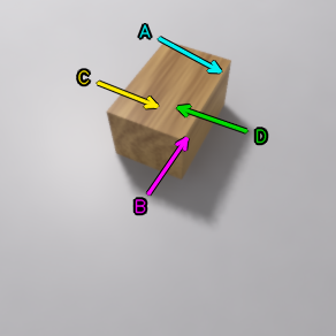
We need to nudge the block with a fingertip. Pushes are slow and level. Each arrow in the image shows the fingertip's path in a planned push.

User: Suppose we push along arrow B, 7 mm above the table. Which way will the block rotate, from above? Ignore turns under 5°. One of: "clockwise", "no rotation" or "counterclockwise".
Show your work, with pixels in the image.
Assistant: The push goes from (148, 193) to (186, 139).
In the image, it goes mostly up.
The center of mass is at (173, 107). Projected to the push's height, it's at (173, 119).
The push's line passes right of the center of mass.
Pushing up, right of the center of mass, turns it counterclockwise.
Answer: counterclockwise
